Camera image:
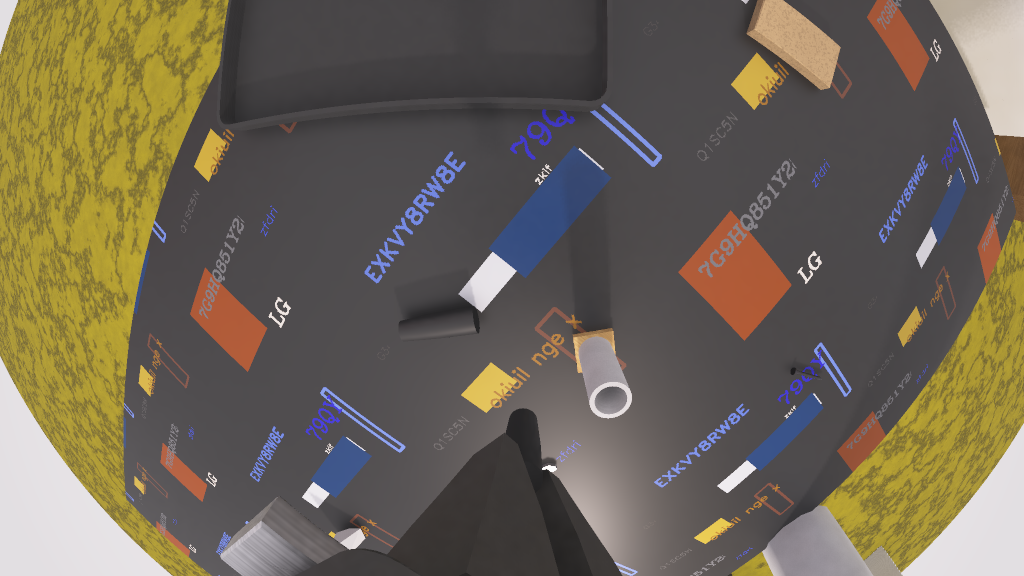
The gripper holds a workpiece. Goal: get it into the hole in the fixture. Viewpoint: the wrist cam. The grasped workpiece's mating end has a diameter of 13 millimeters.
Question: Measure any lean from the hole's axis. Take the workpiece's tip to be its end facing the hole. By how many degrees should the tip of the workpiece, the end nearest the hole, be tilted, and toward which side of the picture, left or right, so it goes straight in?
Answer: 2° to the right

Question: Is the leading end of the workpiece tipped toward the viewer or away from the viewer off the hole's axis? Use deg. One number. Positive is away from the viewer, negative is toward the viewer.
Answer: 8

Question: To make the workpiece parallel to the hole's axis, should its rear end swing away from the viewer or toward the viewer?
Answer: Away

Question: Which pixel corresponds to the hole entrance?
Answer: [610, 400]

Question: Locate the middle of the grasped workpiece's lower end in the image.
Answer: [523, 420]

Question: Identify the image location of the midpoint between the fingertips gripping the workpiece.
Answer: [517, 465]

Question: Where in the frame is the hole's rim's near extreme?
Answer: [609, 386]

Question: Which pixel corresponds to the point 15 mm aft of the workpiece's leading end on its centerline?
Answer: [522, 439]

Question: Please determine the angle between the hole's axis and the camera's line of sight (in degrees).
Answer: 34 degrees

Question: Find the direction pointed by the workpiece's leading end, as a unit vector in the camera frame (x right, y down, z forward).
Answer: [0.05, -0.14, 0.99]

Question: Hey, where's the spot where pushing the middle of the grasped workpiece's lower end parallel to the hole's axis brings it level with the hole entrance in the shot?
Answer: [523, 406]

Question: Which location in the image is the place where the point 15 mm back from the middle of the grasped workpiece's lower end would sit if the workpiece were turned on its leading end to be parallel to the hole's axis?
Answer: [521, 444]
